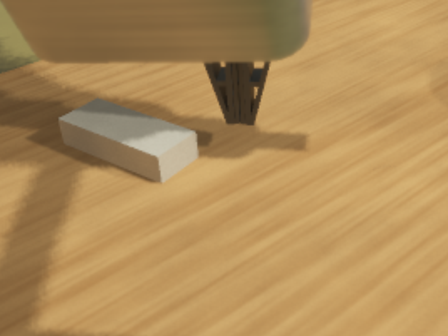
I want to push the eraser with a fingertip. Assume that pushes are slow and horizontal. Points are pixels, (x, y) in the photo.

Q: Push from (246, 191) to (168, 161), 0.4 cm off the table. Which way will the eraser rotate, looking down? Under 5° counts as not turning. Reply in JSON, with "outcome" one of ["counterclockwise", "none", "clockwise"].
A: {"outcome": "none"}
